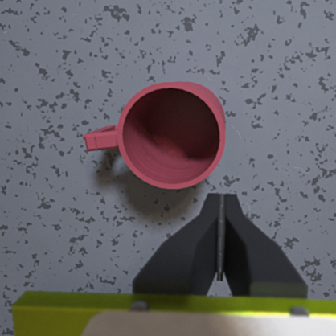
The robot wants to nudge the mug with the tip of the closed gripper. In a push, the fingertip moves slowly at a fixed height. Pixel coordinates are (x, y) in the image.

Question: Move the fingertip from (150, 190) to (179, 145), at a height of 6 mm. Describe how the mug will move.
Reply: It slides, and turns counterclockwise by about 30° (seen from above).
